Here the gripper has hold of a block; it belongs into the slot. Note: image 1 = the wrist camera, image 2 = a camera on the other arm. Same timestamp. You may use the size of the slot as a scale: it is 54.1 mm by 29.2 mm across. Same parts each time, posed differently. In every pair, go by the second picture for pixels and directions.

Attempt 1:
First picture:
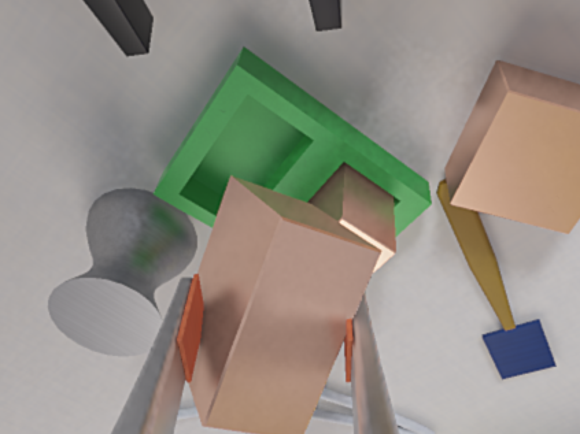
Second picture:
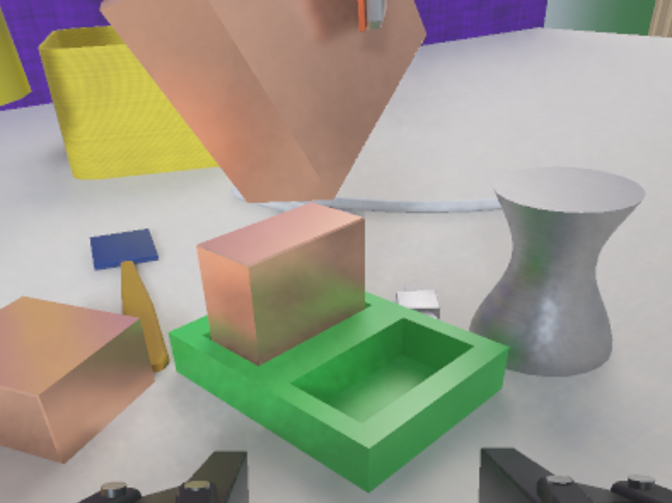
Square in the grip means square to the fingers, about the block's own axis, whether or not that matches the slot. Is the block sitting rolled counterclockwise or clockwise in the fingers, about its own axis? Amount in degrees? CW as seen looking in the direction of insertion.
Clockwise, 23°
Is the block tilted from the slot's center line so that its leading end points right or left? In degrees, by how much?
Right, 25°
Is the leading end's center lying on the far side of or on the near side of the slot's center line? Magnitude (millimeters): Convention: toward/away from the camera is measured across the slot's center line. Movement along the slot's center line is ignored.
Near side, 10.3 mm

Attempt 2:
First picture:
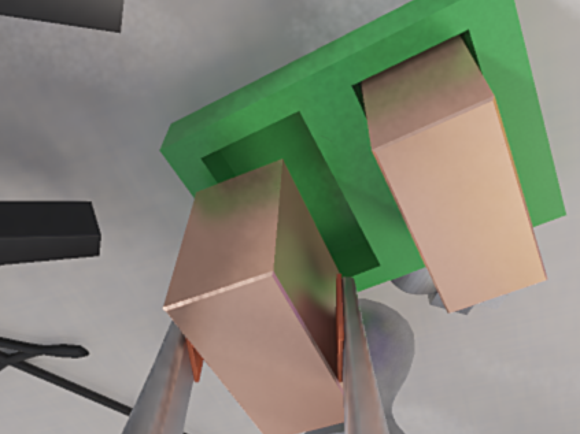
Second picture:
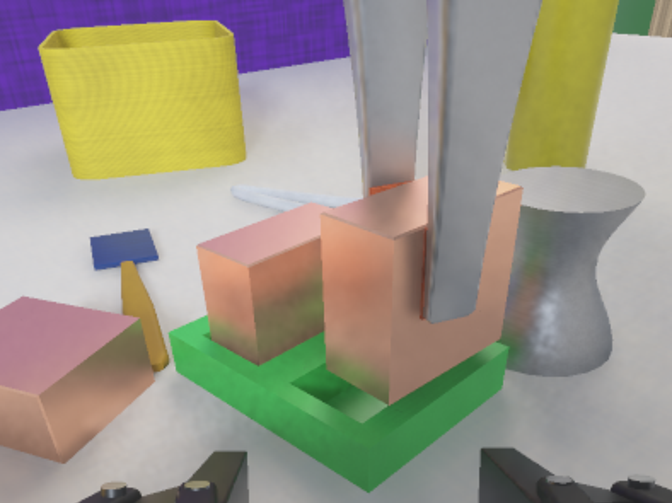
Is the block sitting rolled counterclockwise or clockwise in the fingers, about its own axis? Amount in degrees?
Counterclockwise, 22°
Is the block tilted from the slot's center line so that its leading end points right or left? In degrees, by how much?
0°
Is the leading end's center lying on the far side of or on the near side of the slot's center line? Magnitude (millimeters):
Near side, 1.3 mm
